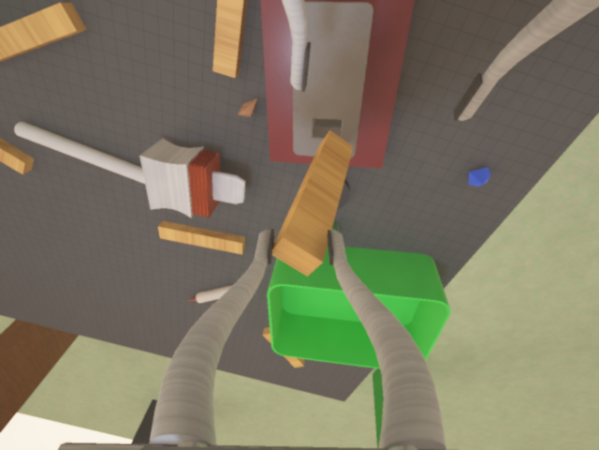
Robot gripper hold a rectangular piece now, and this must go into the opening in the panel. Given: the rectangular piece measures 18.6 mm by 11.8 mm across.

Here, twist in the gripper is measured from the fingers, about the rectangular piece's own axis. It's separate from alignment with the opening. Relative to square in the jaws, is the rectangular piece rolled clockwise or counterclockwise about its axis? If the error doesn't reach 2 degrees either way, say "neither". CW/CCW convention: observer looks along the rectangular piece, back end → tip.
Clockwise
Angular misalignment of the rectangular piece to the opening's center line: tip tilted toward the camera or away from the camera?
Toward
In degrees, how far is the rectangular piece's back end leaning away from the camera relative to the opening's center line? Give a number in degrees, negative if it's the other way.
3
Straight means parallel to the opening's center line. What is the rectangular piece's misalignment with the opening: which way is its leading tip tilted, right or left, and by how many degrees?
Right, 7 degrees
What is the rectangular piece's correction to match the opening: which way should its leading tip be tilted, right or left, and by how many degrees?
Left, 7 degrees
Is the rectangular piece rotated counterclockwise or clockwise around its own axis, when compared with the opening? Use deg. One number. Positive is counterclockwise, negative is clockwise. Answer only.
-31
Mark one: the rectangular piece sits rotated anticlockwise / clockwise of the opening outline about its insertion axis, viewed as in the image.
clockwise
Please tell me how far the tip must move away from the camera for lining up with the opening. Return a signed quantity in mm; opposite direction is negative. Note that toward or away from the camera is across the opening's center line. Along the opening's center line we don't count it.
-4
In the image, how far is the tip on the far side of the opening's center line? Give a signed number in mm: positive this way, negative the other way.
4
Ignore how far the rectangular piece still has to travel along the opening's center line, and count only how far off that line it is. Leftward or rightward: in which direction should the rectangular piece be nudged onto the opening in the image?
Leftward
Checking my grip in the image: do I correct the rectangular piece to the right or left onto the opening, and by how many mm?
Left, 8 mm
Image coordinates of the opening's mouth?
(326, 129)
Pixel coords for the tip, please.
(336, 145)
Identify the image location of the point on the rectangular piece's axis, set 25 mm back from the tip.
(330, 163)
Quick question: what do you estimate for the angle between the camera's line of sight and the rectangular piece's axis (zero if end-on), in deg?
26
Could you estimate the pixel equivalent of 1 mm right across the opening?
1.4
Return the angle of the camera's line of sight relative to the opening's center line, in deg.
19
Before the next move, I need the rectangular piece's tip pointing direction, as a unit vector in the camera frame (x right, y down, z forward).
[0.25, -0.63, 0.74]
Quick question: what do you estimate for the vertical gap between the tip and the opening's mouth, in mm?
18
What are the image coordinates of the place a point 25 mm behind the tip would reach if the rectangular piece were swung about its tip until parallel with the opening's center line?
(335, 161)
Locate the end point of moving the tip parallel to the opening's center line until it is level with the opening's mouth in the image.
(337, 135)
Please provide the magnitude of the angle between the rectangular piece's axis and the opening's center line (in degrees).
8
